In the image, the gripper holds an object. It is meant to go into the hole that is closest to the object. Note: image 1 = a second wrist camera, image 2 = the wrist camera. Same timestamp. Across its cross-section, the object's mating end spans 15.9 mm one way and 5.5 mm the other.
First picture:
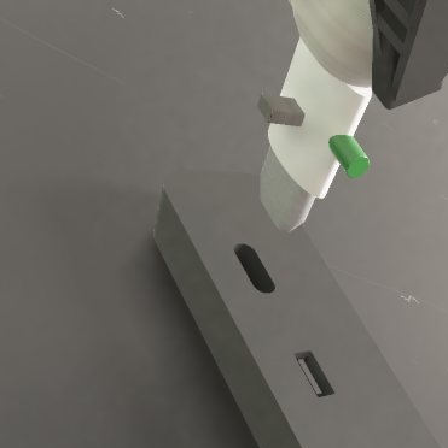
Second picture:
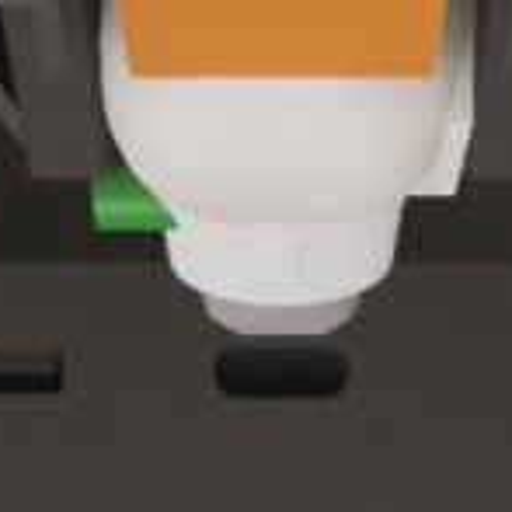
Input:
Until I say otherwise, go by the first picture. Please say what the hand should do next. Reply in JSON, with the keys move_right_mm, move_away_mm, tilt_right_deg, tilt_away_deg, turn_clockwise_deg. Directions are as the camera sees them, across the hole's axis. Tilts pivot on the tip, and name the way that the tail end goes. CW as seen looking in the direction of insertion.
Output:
{"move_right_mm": 0.0, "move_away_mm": 0.0, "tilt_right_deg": 0, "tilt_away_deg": 0, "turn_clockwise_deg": 0}
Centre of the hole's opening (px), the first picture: (254, 268)
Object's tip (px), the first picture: (276, 213)
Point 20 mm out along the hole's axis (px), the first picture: (281, 200)
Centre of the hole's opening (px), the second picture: (281, 372)
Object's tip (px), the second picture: (281, 314)
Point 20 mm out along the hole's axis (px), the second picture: (281, 300)
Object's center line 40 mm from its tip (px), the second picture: (281, 95)
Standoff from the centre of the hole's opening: 16.4 mm
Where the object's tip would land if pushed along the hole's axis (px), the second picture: (281, 372)
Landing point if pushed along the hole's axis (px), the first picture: (254, 268)
